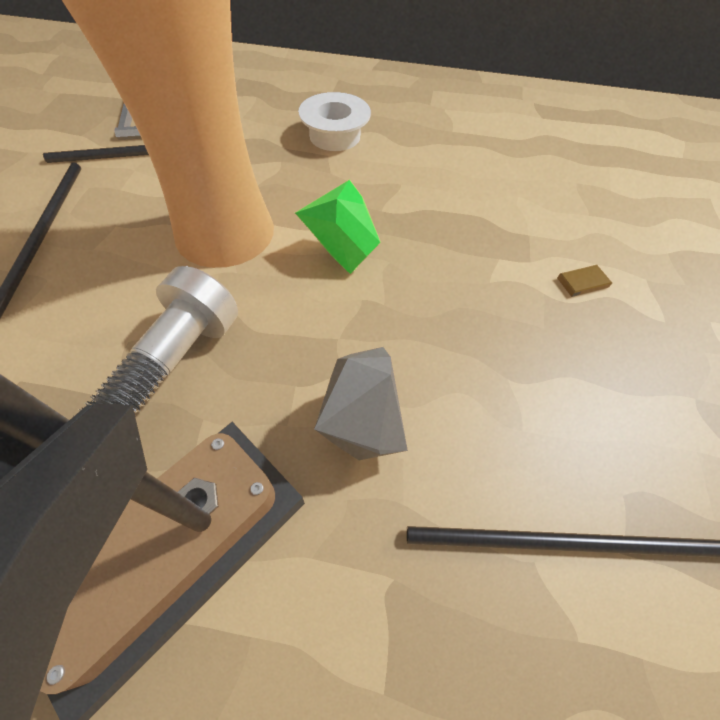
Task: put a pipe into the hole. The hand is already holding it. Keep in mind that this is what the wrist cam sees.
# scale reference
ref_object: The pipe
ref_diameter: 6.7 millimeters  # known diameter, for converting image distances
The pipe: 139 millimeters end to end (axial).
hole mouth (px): (195, 499)
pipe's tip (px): (201, 521)
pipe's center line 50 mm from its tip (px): (138, 485)
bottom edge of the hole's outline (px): (193, 511)
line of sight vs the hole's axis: 22°
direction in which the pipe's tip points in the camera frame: [-0.02, 0.52, 0.85]
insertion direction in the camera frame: [-0.02, 0.52, 0.85]
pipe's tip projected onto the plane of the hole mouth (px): (203, 522)
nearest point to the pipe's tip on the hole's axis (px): (193, 498)
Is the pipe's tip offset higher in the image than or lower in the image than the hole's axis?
lower
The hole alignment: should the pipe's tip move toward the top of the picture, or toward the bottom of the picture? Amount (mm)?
up, 7.8 mm
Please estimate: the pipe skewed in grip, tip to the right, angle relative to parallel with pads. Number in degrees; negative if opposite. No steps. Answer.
0
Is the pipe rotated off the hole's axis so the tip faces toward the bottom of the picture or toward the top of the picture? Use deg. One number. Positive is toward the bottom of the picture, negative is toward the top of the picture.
0
